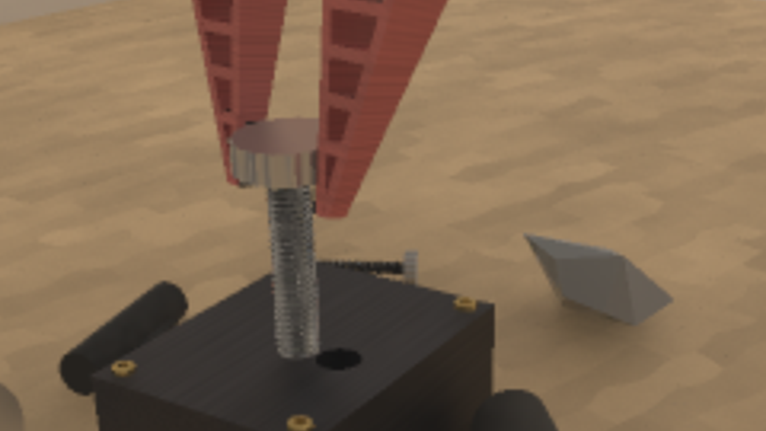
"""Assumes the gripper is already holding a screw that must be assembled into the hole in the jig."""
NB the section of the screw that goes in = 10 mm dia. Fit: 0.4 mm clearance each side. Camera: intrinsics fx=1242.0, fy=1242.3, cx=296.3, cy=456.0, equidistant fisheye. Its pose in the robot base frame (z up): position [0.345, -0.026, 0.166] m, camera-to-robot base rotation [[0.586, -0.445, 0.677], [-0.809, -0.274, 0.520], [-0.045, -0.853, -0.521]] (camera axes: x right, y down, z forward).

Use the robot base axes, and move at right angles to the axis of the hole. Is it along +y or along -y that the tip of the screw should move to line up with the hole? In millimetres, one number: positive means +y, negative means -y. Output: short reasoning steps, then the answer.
Move right ≈ 9.1 mm, along [0.59, -0.81, 0.00]
Move to the far side ≈ 0.3 mm, along [0.81, 0.59, 0.00]
y: 9.1 × -0.81 + 0.3 × 0.59 = -7.2 mm
So: -7.2
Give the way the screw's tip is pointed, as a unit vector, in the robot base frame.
[0.05, 0.02, -1.00]
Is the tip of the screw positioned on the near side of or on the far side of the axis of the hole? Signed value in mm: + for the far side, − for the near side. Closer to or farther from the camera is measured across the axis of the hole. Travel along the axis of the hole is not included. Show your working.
Tip at (298, 349), hole at (338, 359)
Gap along the axis ≈ 3.0 mm
Pushed straight in, it lands at (299, 361)
Its miss has a component of 0.6 px to the near side
Scale that way ≈ 1.97 px/mm
Offset = 0.6 / 1.97 = 0.3 mm
So: -0.3
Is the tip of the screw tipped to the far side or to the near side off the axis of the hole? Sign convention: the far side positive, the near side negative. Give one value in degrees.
3
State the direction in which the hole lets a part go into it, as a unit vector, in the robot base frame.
[0.00, 0.00, -1.00]
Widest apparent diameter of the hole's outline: 47 px
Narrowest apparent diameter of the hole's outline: 21 px
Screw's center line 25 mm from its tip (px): (292, 250)
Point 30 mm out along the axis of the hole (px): (334, 237)
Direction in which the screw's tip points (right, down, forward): [0.05, 0.82, 0.57]
